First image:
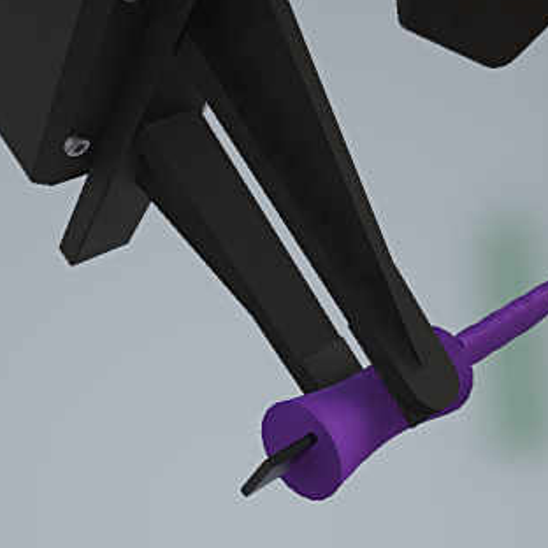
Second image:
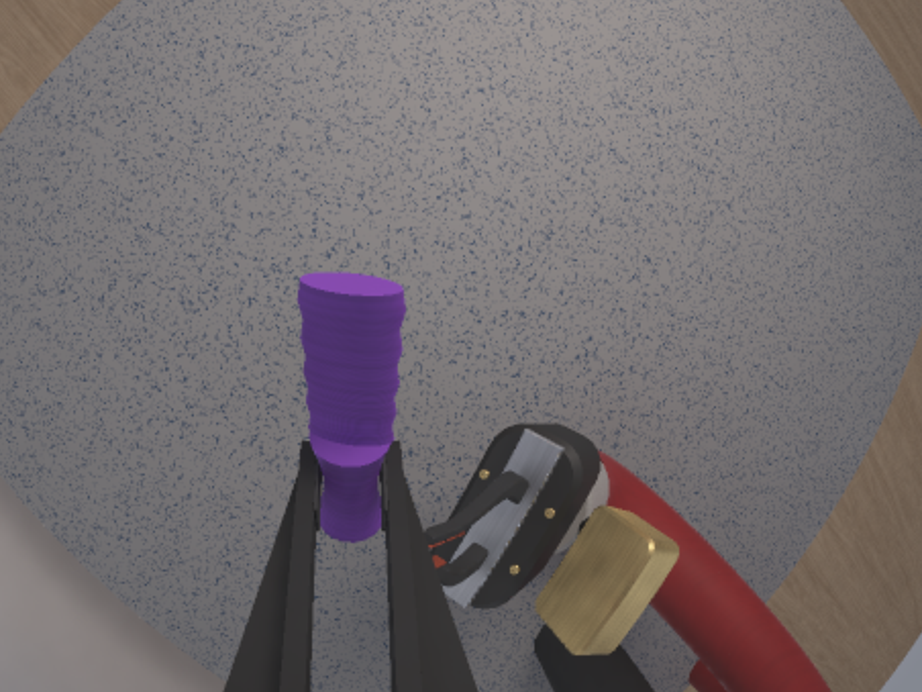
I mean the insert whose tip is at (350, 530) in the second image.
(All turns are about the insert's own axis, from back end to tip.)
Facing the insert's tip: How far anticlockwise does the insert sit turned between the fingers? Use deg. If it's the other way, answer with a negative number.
11
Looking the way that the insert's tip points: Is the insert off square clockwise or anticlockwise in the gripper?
clockwise
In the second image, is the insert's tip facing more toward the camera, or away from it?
away
